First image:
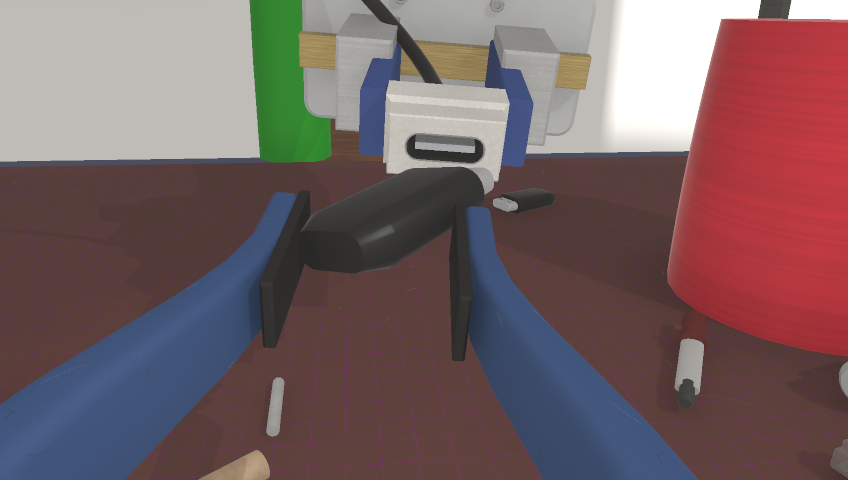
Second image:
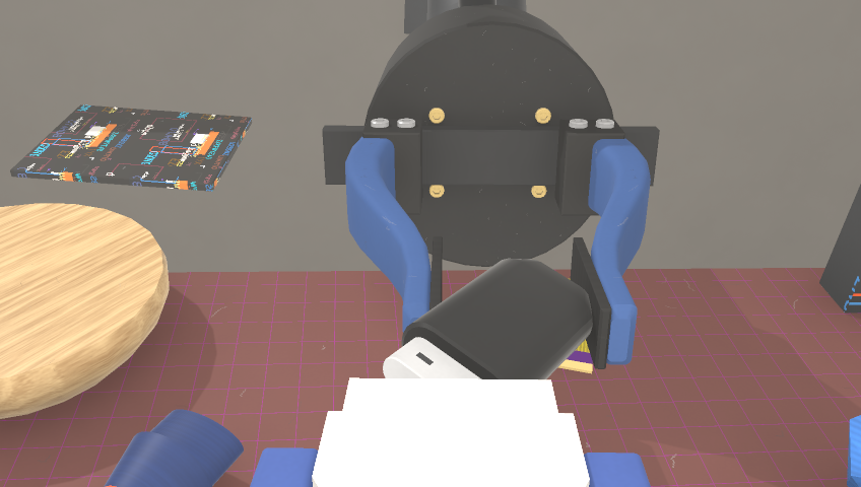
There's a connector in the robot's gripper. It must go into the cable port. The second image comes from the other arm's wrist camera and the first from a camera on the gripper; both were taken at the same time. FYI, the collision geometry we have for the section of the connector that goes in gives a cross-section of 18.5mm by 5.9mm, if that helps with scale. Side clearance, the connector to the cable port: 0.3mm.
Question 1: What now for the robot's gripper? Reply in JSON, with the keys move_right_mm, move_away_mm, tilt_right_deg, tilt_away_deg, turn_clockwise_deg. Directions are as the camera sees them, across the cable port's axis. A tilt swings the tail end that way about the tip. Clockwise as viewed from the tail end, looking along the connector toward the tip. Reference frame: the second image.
{"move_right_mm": 3.6, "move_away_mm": -3.2, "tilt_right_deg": -34, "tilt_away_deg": 2, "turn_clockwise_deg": 19}
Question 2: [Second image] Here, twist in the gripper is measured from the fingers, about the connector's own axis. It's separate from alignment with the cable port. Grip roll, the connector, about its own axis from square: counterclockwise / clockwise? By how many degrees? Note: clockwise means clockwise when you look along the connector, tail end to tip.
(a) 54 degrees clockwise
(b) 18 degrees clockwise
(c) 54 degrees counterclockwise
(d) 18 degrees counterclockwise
d
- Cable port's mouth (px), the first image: (445, 148)
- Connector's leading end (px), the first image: (460, 180)
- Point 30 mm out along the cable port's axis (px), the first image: (446, 203)
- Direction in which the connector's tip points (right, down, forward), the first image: [0.57, -0.36, 0.74]
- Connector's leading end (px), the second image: (426, 396)
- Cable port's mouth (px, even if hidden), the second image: (449, 423)
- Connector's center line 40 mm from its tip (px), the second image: (543, 298)
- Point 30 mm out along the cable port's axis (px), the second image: (449, 321)
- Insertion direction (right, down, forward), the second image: [-0.02, 0.40, -0.92]
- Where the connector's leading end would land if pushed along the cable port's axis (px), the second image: (424, 440)
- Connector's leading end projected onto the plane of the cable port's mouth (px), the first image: (458, 161)
